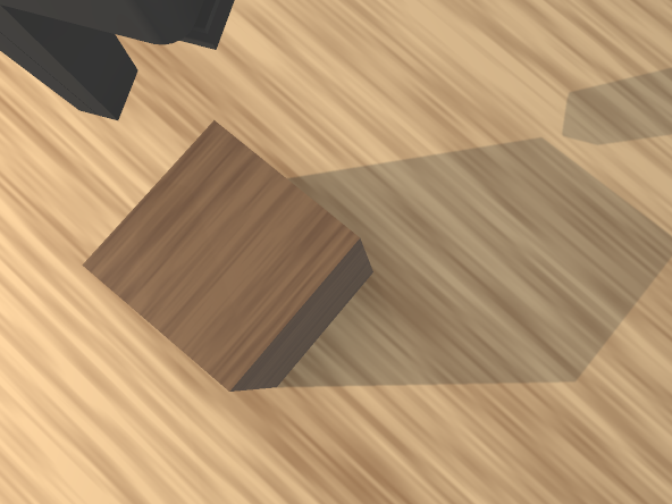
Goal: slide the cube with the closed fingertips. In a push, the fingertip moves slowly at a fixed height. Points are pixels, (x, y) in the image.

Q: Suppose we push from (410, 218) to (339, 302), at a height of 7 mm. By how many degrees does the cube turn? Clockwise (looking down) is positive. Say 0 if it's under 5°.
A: 26
